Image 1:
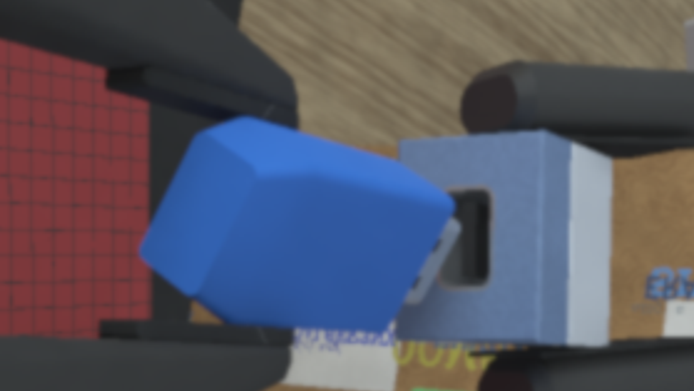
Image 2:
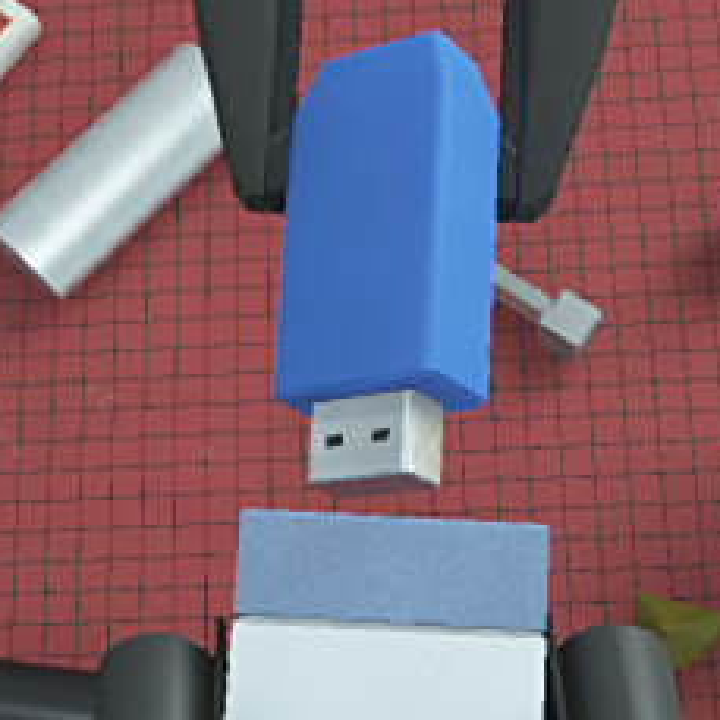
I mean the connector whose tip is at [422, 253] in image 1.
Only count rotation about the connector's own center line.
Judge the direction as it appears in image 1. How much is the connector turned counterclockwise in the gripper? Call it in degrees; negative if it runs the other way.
-31.6
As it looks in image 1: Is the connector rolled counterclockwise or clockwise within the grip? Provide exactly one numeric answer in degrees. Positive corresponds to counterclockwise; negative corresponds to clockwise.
-31.6
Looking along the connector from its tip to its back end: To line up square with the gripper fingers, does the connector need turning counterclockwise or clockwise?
clockwise
